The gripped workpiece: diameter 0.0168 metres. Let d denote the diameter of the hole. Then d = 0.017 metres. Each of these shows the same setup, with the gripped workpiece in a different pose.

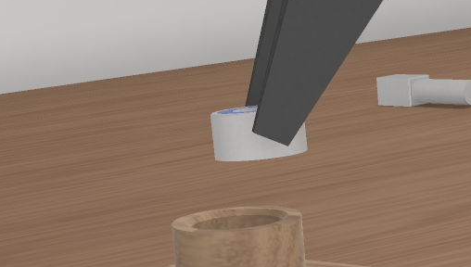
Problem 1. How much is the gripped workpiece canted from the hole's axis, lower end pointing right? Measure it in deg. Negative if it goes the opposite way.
1
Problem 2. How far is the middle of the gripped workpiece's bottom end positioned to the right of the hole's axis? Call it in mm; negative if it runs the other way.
5.5
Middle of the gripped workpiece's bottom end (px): (261, 154)

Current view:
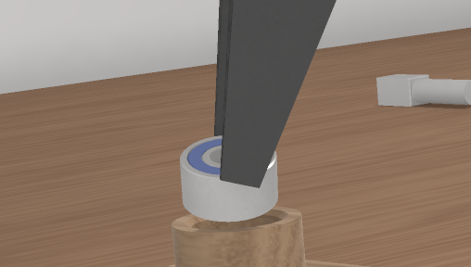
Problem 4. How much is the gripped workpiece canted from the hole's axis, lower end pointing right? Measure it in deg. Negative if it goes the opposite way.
-2
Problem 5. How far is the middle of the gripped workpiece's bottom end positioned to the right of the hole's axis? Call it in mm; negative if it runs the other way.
-0.7
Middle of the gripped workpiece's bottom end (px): (230, 198)

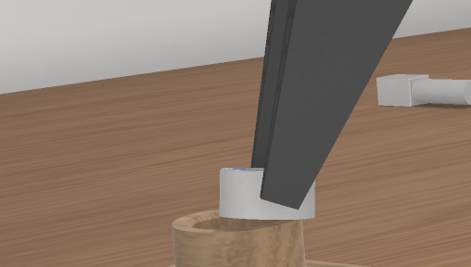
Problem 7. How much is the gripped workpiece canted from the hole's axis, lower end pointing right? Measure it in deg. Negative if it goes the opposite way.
-6
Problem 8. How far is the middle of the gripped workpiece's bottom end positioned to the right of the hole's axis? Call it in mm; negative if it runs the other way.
5.5
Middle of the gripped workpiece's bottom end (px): (266, 216)

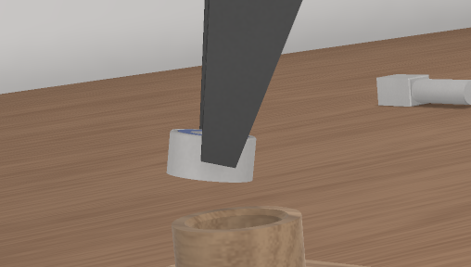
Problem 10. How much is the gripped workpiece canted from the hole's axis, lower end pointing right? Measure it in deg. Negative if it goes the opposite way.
-10
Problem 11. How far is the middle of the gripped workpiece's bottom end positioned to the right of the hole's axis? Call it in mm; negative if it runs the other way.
-4.3
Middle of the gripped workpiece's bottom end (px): (209, 176)

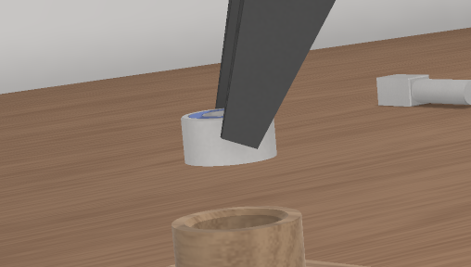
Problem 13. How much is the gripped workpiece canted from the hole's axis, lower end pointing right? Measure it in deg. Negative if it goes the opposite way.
0
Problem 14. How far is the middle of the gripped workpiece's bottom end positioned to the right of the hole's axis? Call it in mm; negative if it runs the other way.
0.0
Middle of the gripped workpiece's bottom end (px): (230, 158)

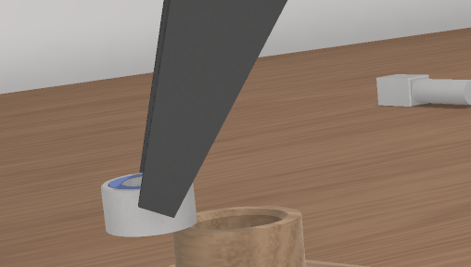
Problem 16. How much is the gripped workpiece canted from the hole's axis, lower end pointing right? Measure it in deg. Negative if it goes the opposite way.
1
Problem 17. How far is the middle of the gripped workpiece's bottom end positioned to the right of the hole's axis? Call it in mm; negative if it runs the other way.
-15.5
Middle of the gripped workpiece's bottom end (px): (151, 225)

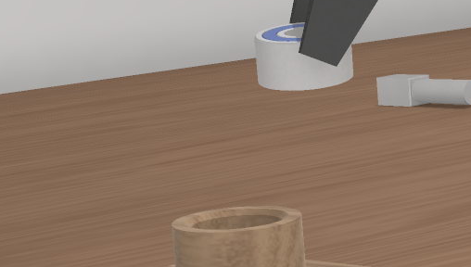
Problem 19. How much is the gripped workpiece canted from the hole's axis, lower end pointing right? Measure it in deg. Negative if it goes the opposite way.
0
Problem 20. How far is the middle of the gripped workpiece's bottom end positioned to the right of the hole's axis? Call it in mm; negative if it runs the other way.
14.5
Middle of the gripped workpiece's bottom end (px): (305, 78)

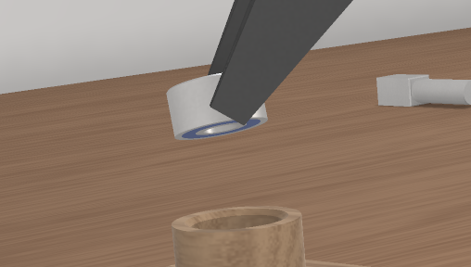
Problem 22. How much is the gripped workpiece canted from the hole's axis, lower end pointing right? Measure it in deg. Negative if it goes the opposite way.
6
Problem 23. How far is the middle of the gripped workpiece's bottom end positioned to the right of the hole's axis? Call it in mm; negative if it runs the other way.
-1.2
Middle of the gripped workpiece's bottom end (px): (221, 128)
